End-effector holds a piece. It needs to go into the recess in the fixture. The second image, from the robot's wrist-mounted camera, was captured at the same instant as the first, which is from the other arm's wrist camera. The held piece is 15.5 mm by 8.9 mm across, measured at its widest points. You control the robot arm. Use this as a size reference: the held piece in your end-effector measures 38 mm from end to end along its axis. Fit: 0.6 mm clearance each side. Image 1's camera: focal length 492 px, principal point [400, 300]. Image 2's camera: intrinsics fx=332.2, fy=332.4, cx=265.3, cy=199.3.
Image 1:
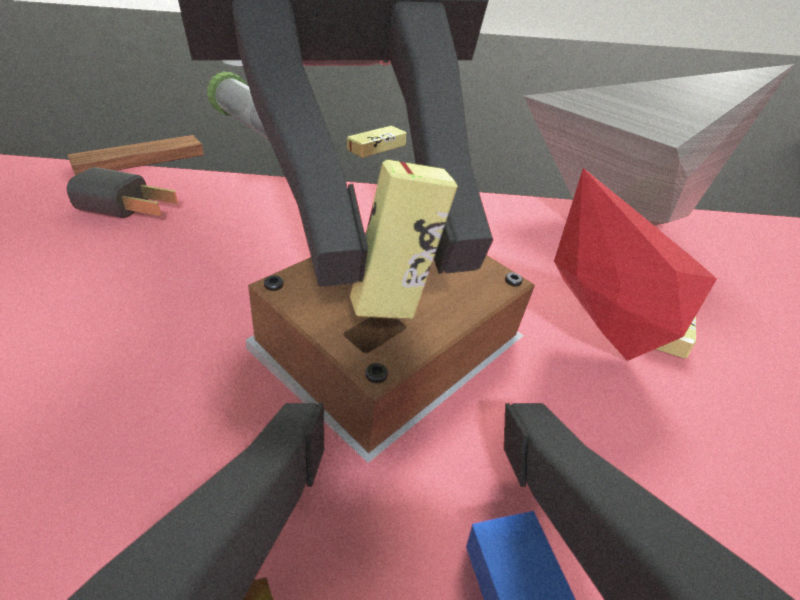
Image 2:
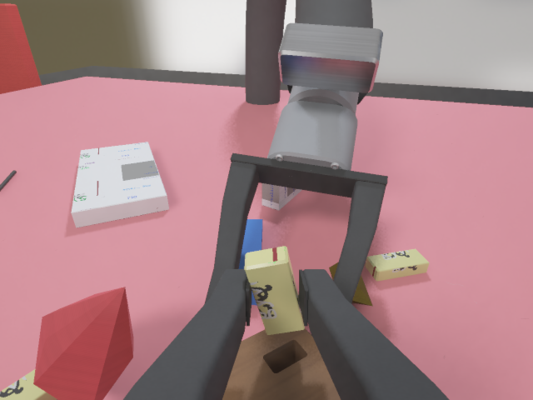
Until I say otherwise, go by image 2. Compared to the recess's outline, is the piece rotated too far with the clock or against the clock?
with
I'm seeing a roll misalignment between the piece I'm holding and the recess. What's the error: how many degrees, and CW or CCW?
31° CW
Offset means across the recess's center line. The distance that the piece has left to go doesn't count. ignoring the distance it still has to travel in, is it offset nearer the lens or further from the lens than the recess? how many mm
further from the lens, 4.7 mm
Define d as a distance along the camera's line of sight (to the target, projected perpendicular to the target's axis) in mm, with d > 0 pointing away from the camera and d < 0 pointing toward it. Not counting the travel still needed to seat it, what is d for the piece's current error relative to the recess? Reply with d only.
4.7
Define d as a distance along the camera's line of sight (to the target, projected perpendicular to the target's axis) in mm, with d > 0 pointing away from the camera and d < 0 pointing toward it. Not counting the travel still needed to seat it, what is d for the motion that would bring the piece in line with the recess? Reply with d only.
-4.7
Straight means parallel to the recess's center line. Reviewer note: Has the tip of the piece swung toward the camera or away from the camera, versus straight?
The tip has swung 7° away from the camera.
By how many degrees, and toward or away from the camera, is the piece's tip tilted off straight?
7 degrees, away from the camera.
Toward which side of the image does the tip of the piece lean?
Right
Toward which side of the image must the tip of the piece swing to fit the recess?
Left
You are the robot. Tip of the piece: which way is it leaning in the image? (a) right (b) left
a
